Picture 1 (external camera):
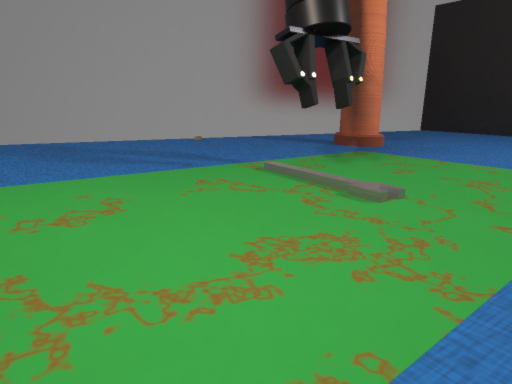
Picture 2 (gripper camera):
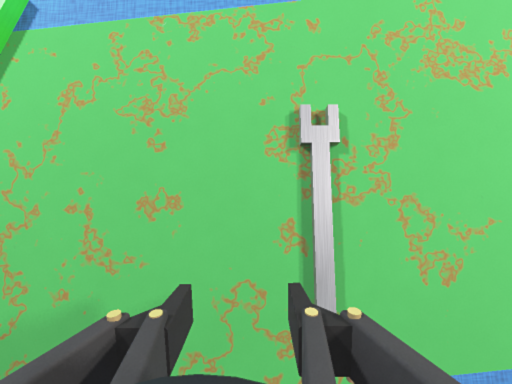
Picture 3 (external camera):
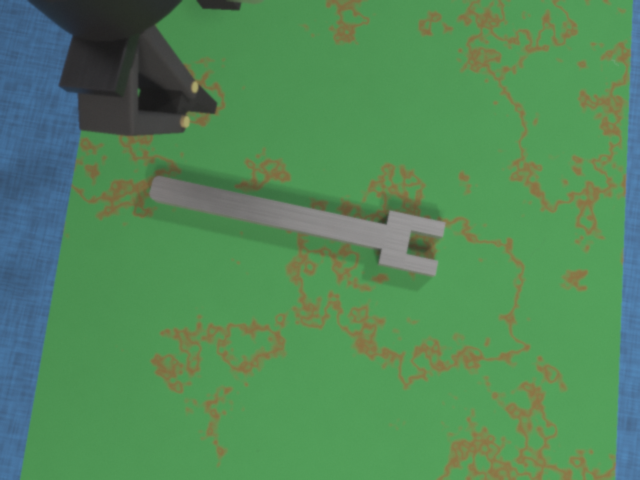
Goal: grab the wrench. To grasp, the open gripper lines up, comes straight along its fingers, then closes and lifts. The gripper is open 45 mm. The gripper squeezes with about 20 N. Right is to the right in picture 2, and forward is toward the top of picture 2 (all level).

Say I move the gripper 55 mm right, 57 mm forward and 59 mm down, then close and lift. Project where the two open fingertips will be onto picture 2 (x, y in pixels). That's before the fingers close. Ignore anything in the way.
(290, 197) and (352, 196)

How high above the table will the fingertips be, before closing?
8 mm

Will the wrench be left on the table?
No.

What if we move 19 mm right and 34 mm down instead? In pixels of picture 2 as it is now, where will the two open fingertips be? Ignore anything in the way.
(239, 286) and (313, 285)

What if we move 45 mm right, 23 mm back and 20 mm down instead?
(285, 337) and (369, 336)

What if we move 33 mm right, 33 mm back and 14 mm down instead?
(261, 362) and (350, 362)

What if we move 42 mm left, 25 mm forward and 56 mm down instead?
(156, 241) and (219, 240)

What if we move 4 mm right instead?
(201, 303) and (297, 302)

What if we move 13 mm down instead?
(199, 295) and (285, 294)

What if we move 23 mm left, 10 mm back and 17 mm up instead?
(122, 343) and (235, 342)
